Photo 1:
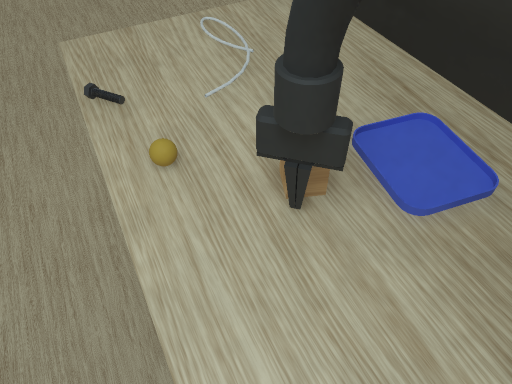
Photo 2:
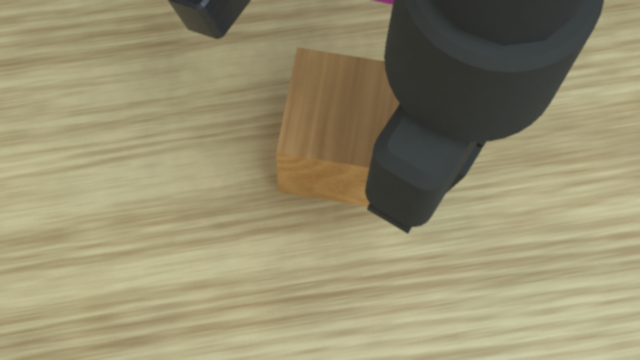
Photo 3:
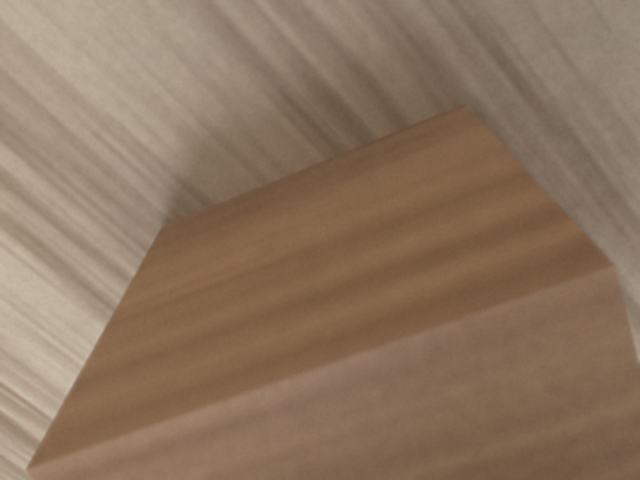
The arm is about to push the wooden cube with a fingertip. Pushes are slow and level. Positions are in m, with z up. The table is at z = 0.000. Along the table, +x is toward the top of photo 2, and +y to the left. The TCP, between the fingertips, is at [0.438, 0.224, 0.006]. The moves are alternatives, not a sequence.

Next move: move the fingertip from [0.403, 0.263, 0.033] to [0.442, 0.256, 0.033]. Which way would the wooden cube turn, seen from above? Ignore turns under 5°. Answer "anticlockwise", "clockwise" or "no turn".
anticlockwise

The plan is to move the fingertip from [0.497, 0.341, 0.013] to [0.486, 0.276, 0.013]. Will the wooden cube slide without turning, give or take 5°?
No

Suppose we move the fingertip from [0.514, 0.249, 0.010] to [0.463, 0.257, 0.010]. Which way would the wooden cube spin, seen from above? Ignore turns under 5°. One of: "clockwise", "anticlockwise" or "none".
clockwise

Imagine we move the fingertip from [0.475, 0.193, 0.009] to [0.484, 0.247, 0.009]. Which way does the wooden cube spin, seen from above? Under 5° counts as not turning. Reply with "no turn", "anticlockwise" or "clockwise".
anticlockwise

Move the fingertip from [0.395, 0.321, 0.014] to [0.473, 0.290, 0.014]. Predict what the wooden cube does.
It slides, and turns clockwise by about 40° (seen from above).

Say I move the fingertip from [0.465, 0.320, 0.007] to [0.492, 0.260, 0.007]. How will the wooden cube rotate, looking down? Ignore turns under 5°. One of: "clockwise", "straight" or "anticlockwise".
clockwise
